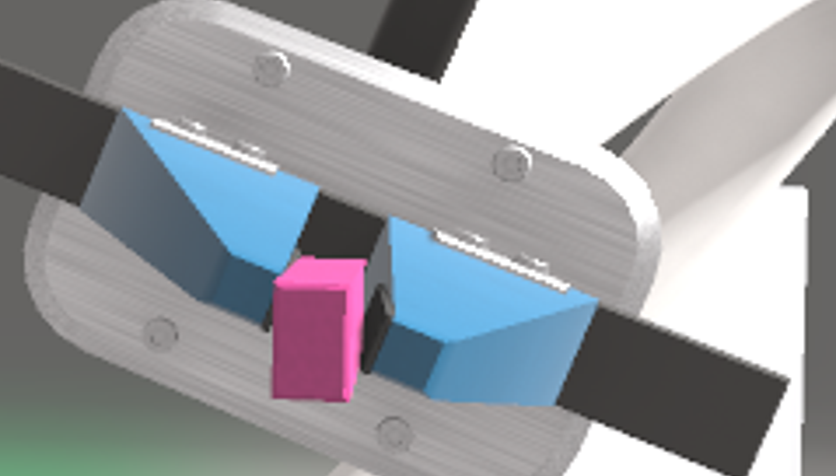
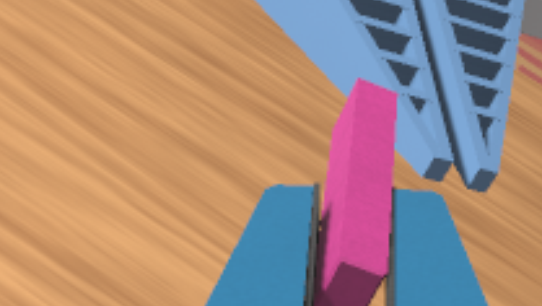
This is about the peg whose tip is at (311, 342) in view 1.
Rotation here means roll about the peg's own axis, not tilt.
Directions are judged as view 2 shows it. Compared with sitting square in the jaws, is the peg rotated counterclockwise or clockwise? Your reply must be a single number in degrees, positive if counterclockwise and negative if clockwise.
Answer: -21
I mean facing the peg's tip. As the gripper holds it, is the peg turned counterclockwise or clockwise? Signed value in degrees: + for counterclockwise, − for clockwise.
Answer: 21
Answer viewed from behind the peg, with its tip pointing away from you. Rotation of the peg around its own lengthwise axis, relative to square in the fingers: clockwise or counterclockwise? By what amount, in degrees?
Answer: 21° clockwise
